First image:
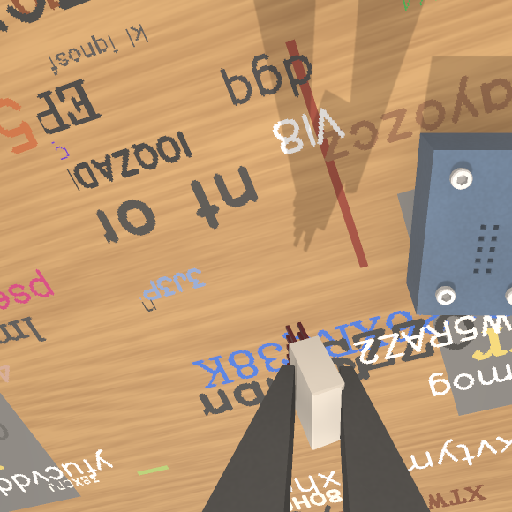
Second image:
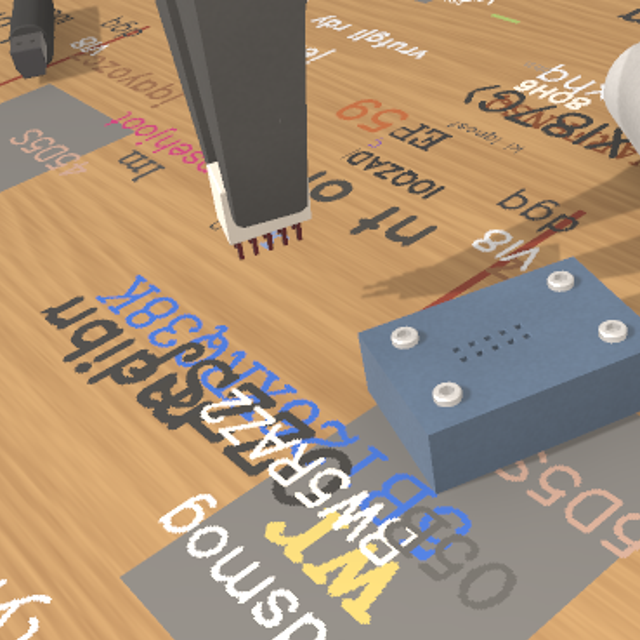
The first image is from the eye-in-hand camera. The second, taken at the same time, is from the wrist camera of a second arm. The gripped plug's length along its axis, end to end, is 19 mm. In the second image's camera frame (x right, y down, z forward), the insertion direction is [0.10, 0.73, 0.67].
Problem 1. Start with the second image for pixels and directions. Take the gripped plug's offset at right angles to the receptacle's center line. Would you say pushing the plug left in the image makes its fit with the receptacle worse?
Yes

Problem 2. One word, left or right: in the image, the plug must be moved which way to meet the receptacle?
right

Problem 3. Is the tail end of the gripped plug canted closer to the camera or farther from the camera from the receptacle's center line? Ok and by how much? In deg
closer, 21°

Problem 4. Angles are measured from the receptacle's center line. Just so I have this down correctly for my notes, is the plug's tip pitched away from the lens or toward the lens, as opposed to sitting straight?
Away

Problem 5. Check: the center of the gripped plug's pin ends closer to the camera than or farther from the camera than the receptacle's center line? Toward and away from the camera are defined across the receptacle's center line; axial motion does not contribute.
farther

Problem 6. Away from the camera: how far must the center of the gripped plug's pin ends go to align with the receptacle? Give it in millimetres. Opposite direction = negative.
-31.2

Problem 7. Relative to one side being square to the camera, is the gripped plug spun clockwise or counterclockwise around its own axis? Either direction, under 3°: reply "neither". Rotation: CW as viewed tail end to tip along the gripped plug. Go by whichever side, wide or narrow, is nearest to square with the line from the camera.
counterclockwise

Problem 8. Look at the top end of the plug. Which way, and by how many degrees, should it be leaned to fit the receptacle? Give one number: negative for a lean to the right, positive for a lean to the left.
+6°

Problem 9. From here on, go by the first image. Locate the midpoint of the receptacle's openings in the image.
[486, 249]

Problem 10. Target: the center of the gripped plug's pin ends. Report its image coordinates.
[293, 344]

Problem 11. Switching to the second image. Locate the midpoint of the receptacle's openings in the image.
[492, 342]

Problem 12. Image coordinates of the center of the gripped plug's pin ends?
[268, 242]

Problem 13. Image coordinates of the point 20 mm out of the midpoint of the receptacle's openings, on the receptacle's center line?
[484, 223]

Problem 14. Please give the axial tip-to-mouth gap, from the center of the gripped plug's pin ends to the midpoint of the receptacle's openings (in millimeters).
3.5 mm

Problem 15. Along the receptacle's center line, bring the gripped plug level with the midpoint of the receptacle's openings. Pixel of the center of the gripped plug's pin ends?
[272, 260]

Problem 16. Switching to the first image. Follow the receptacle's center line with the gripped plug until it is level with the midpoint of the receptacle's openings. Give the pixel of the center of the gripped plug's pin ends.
[294, 332]

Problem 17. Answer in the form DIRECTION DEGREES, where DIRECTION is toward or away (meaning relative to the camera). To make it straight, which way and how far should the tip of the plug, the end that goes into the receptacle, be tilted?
away 6
